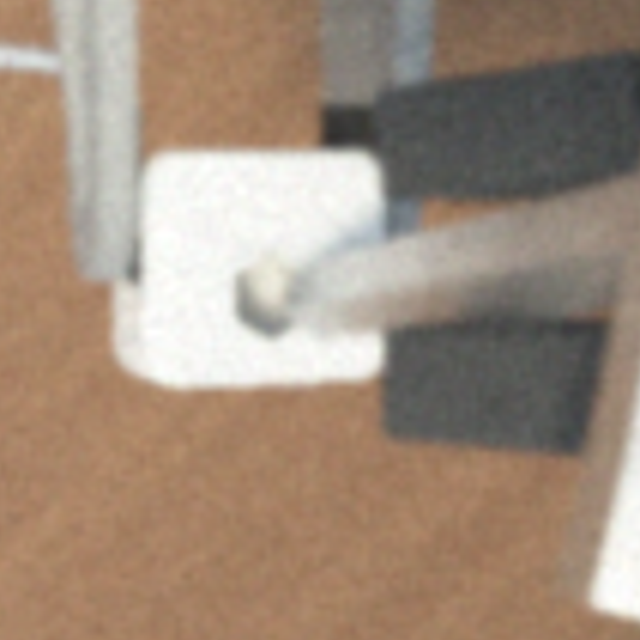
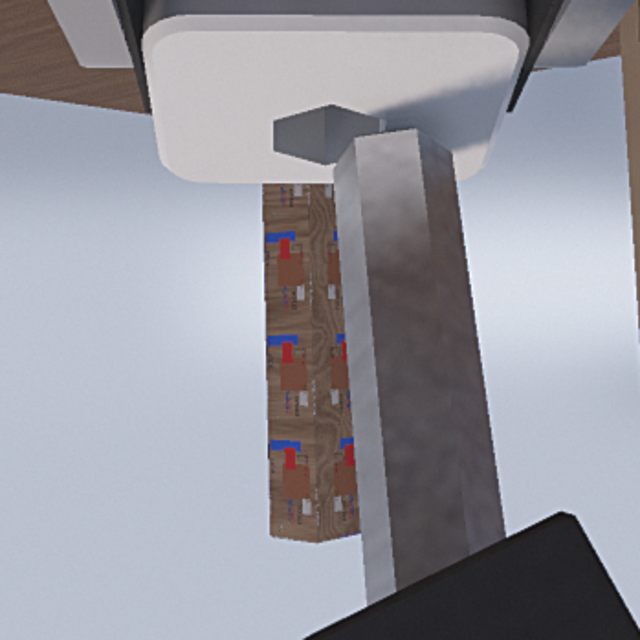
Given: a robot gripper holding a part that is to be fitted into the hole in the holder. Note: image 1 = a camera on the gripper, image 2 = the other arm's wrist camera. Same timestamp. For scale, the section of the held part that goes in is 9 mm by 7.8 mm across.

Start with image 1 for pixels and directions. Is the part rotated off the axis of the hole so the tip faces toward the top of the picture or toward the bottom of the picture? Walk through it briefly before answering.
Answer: Tip at (320, 299)
50 mm back along its center line: (584, 249)
If it were straight, that would be at (561, 309)
The difference has a component of 61.2 px toward the top of the picture
At about 15.15 px/mm, that's 61.2 / 15.15 = 4.0 mm
Its back end leans asin(4.0 / 50) = 5° that way, so its tip points toward the bottom of the picture
Answer: Down

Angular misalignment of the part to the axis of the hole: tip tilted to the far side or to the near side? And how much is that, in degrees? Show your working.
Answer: If it were straight, the part would be seen about 19° from end-on
It's seen about 21° from end-on
Its back end leans 21 - 19 = 2° to the far side, so its tip points to the near side
Answer: Near side, 2°

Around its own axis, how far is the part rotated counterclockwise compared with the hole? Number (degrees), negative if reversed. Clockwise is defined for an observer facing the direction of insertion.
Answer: -18

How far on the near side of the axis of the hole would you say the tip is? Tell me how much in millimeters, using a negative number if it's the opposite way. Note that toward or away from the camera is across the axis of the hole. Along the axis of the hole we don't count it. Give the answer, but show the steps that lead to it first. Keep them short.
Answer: Image 1: tip at (320, 299), hole at (272, 297)
Image 2: tip at (391, 155), hole at (328, 136)
Let g be the gap along the axis, d the offset away from image 1's camera, and s the offset downward in image 1
s ≈ 0.0 mm
In image 1 it looks 4.9 mm out along the axis: 0.29 g + 0.96 d = 4.9
In image 2 it looks 1.5 mm out along the axis: 0.87 g + 0.07 d + 0.48 s = 1.5
Solving: g = 1.3 mm, d = 4.7 mm
Answer: -4.7

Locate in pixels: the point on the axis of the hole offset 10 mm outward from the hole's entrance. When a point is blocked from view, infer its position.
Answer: (303, 298)

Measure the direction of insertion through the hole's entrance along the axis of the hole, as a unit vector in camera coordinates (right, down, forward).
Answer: [-0.14, 0.05, 0.99]

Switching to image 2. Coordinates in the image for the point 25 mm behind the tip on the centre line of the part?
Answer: (427, 485)

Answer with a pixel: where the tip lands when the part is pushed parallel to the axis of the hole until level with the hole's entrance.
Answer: (390, 138)

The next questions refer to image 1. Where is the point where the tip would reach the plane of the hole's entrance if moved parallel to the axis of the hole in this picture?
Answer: (315, 299)

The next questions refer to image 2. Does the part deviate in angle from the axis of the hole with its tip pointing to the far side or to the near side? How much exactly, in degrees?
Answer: Far side, 4°

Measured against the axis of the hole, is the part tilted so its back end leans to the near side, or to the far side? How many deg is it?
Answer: Near side, 4°

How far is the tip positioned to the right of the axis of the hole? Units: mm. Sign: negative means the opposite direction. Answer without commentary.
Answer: 4.6

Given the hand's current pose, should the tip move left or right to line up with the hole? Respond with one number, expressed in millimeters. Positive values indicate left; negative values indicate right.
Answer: 4.6
